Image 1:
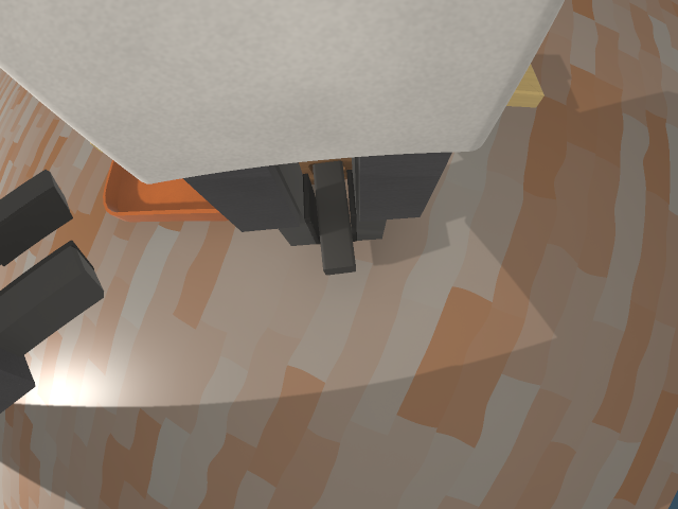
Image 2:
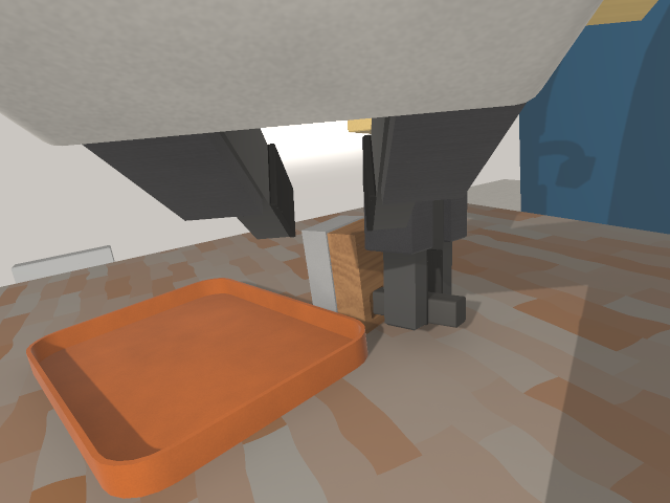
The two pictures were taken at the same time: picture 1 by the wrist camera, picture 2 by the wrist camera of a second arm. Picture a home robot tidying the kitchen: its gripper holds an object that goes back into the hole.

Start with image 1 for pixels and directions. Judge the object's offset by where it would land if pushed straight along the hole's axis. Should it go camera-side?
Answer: No.
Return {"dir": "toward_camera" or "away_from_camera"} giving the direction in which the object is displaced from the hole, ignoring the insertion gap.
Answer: {"dir": "toward_camera"}
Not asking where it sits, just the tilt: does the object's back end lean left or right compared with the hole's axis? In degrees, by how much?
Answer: right, 3°
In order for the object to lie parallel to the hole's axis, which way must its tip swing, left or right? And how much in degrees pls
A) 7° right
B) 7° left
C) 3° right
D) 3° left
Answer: C
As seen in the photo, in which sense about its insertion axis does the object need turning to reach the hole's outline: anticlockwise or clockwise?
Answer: anticlockwise
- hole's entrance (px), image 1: (328, 169)
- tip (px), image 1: (328, 169)
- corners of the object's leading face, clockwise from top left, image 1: (312, 164), (342, 160), (343, 173), (315, 177)
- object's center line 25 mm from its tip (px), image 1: (333, 214)
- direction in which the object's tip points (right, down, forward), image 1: [-0.11, -0.97, 0.23]
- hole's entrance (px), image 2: (378, 302)
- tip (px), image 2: (379, 300)
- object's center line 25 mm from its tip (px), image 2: (415, 305)
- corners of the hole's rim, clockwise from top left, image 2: (369, 294), (384, 285), (386, 309), (372, 319)
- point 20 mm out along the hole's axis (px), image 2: (406, 307)
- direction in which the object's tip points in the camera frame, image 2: [-0.80, -0.06, 0.59]
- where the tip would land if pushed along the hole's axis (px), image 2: (378, 299)
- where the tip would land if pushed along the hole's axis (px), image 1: (328, 168)
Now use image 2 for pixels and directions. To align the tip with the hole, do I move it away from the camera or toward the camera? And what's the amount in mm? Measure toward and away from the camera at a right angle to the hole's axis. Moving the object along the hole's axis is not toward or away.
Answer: away, 0.3 mm
